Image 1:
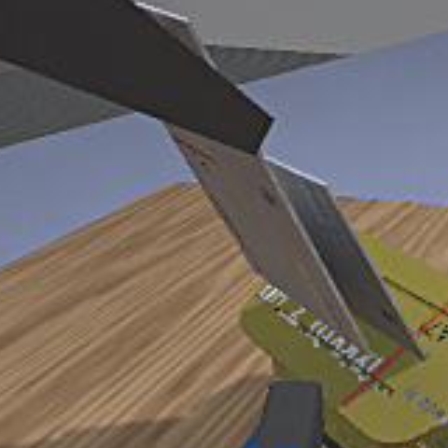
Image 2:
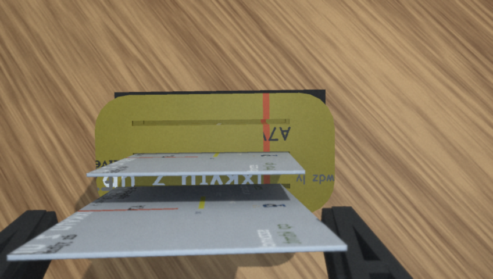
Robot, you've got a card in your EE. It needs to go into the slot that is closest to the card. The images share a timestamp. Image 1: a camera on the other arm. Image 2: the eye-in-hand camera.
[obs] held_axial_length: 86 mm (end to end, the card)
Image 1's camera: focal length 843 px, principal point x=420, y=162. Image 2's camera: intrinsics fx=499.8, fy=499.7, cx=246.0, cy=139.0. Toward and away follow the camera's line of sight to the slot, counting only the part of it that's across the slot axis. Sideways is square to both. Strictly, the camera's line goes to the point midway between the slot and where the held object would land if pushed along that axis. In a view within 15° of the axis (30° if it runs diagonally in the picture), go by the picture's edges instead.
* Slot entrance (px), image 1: x=327, y=346
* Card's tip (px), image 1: x=308, y=309
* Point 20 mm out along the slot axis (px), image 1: x=289, y=290
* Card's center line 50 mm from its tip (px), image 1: x=214, y=149
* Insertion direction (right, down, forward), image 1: [0.38, 0.77, 0.51]
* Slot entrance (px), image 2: x=211, y=187
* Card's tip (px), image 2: x=199, y=186
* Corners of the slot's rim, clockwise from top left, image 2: x=135, y=185, x=288, y=183, x=288, y=188, x=135, y=190
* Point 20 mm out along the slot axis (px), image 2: x=207, y=197
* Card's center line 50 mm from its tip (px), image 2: x=191, y=213
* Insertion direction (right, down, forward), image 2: [0.00, -0.06, 1.00]
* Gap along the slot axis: 9.7 mm
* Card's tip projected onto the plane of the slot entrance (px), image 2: x=201, y=182
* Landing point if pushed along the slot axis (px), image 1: x=325, y=336

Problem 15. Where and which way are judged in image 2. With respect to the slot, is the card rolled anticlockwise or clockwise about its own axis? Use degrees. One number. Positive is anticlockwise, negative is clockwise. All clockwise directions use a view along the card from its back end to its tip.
0.0

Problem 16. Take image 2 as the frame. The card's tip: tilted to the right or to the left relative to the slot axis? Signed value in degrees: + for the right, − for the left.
-3.6

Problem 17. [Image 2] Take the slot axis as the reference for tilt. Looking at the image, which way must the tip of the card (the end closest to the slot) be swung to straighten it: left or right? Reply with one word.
right

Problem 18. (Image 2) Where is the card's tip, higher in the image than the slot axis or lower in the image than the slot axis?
Higher

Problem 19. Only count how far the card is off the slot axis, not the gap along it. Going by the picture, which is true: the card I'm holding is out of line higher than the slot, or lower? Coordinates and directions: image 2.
higher

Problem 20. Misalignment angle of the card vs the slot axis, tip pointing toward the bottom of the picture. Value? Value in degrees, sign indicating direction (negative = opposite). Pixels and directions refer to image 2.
1.7

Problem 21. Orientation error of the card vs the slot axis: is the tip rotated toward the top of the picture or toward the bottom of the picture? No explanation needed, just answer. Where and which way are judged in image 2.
Down
